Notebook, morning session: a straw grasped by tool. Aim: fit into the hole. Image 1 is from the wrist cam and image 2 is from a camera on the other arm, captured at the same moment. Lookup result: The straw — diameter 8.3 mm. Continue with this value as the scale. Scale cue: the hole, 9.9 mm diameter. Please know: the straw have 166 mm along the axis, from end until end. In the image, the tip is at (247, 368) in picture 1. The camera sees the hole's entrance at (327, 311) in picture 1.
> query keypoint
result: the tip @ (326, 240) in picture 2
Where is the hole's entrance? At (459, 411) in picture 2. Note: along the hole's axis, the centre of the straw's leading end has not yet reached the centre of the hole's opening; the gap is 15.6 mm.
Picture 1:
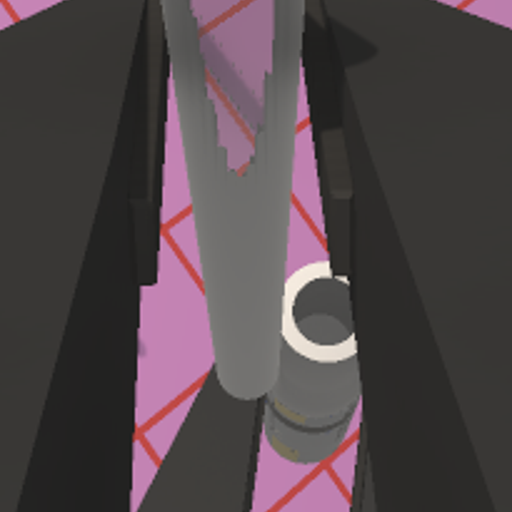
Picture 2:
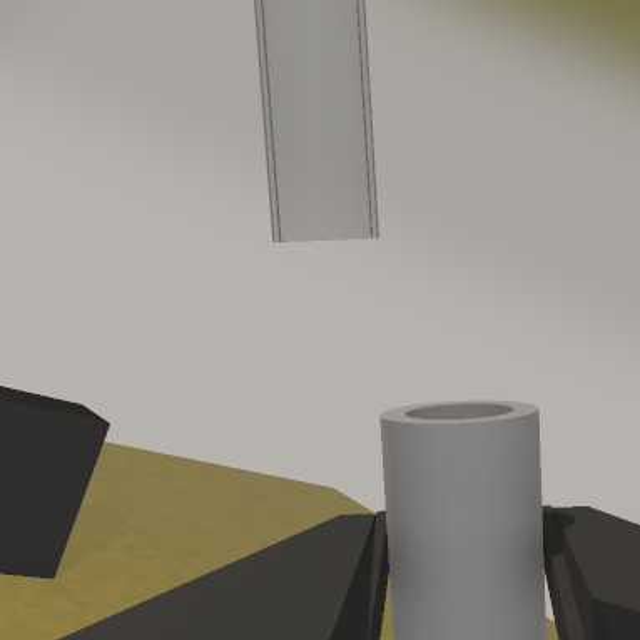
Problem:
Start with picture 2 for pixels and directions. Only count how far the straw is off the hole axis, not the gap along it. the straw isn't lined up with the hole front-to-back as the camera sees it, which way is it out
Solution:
forward, toward the camera

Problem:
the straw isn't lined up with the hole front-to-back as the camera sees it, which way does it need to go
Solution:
back, away from the camera

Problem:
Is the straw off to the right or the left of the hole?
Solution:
It's off to the left.
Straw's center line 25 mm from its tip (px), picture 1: (246, 336)
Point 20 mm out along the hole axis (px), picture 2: (448, 183)
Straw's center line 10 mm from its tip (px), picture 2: (317, 105)
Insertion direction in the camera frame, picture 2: [0.04, 0.98, 0.21]
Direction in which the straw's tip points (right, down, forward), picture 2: [0.04, 0.98, 0.21]
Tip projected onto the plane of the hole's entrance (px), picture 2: (339, 437)
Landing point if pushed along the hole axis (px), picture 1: (248, 384)
